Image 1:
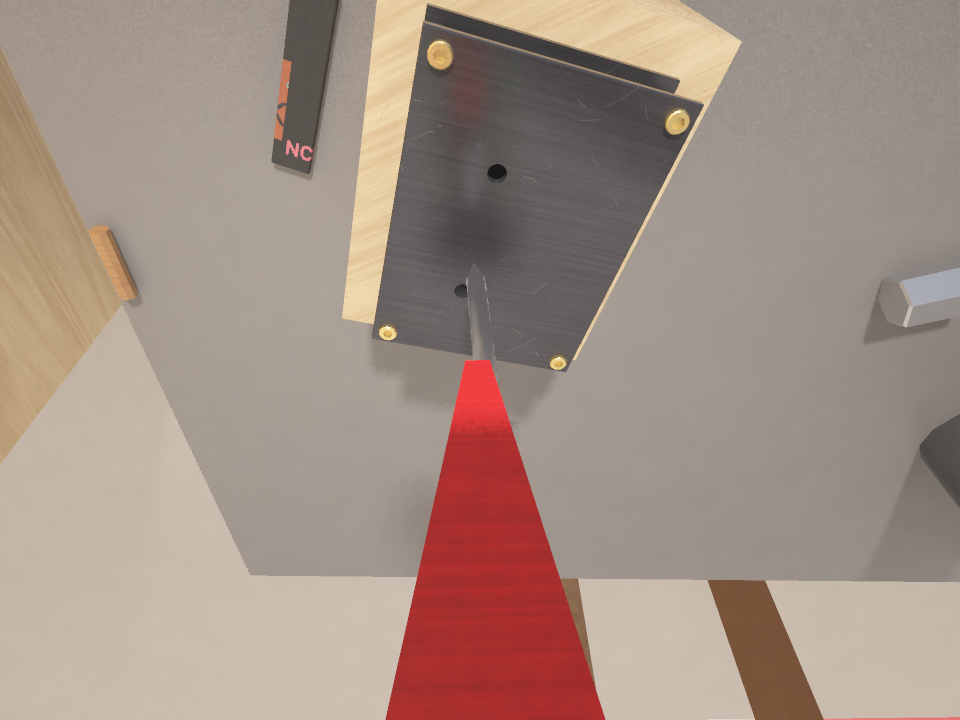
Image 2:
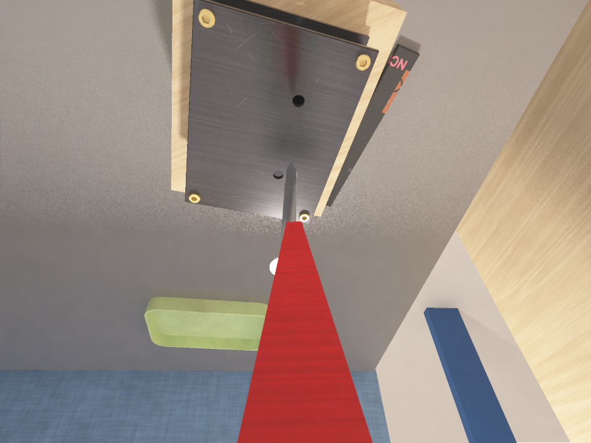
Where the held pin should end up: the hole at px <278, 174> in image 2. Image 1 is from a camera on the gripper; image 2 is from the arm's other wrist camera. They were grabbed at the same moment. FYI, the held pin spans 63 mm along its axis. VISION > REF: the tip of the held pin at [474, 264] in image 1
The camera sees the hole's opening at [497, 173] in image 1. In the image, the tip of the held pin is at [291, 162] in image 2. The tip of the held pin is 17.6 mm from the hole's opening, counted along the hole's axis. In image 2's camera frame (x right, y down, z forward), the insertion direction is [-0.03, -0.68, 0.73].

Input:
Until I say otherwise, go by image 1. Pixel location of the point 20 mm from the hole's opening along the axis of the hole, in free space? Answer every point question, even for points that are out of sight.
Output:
[500, 206]
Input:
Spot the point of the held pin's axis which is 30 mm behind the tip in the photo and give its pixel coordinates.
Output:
[481, 331]
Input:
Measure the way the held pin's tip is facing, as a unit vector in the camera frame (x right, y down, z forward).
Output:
[-0.07, -0.68, 0.73]
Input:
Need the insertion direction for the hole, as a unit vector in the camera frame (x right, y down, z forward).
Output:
[-0.03, -0.68, 0.73]
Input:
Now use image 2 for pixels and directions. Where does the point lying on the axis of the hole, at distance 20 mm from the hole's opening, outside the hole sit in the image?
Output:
[277, 198]
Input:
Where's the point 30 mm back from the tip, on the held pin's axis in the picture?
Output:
[289, 203]
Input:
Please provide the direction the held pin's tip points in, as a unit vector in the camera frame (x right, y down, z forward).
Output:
[0.01, -0.69, 0.73]
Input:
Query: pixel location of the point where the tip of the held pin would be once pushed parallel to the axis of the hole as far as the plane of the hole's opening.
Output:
[290, 143]
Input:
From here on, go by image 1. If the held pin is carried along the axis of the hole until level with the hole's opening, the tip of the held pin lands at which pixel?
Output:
[473, 233]
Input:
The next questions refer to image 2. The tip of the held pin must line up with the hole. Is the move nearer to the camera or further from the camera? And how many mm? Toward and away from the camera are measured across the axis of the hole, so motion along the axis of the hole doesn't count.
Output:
Further, 19 mm
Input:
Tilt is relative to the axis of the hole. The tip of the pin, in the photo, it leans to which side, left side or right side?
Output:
right
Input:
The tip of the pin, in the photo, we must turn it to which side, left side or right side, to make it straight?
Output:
left
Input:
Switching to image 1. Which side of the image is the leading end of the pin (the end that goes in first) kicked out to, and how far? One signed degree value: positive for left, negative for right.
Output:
2°
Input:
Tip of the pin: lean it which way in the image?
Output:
Right
